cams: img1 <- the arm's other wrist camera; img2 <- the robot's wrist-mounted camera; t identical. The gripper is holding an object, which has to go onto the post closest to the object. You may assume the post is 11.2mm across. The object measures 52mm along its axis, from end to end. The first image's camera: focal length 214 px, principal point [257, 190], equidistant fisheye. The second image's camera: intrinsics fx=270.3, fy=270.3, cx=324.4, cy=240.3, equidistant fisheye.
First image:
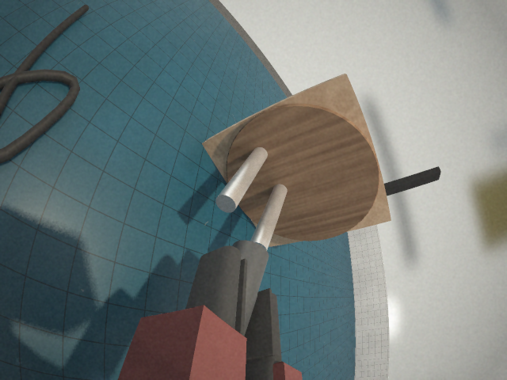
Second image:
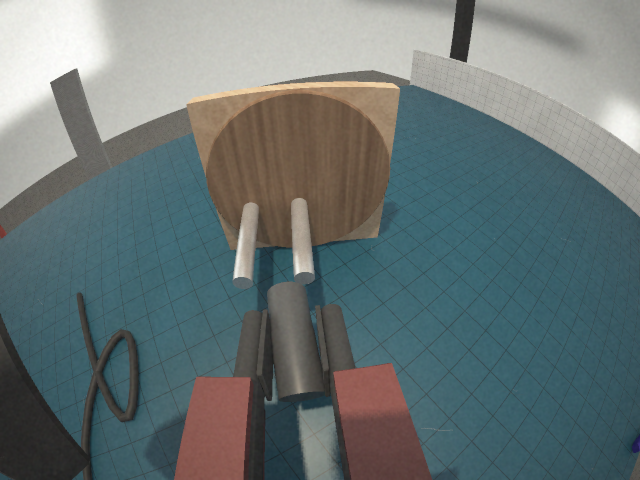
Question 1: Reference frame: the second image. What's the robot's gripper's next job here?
Tilt the object's back end 4.8° left, pivoting on its leading end. Shift the object 9.6 mm right and 4.8 mm to the far side. Then guide it straight on.
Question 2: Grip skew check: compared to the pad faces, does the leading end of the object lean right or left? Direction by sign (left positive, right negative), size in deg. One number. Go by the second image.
4.7
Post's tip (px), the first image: [257, 248]
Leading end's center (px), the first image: [250, 251]
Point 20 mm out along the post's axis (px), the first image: [245, 276]
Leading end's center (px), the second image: [286, 292]
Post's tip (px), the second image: [304, 278]
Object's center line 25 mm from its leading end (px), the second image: [293, 339]
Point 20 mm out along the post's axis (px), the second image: [307, 311]
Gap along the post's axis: 11.5 mm
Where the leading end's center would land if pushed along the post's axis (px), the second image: [285, 273]
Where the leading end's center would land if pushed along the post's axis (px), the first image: [257, 236]
